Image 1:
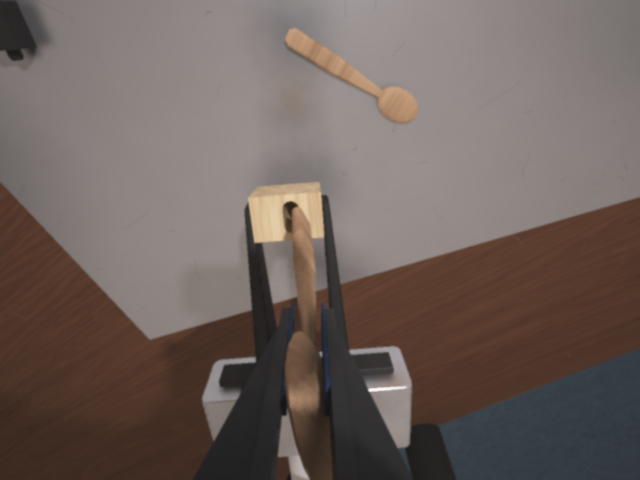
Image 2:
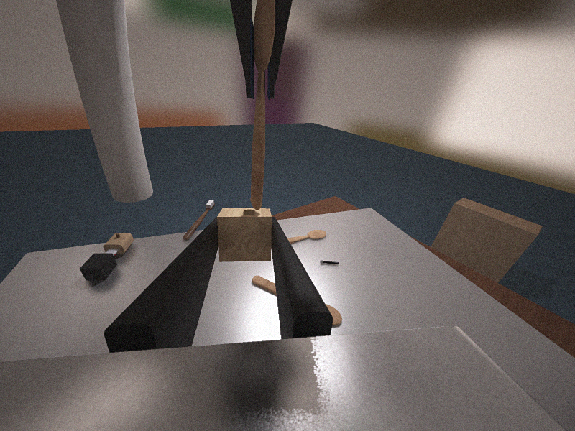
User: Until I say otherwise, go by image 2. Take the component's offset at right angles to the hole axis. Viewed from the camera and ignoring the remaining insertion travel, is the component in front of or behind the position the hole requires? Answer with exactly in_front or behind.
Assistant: behind
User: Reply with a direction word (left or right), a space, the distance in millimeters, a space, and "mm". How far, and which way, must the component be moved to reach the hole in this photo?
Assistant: left 6 mm
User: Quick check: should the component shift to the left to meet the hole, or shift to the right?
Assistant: It should shift to the left.
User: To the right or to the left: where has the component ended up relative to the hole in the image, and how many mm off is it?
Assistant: To the right, 6 mm
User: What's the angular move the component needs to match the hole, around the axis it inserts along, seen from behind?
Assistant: 22 degrees clockwise
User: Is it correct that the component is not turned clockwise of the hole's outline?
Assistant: Yes
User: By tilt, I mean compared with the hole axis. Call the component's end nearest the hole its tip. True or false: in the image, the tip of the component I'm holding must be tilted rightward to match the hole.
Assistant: True
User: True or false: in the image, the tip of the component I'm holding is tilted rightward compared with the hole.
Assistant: False
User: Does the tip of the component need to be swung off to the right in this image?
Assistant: Yes.
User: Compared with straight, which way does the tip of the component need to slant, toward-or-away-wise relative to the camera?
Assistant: Toward the camera
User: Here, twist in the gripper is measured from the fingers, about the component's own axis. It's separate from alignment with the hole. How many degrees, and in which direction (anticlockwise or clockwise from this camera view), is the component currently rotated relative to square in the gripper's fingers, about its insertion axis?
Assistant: 28°, anticlockwise
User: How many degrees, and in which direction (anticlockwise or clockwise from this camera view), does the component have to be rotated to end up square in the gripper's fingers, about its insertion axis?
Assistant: 28°, clockwise
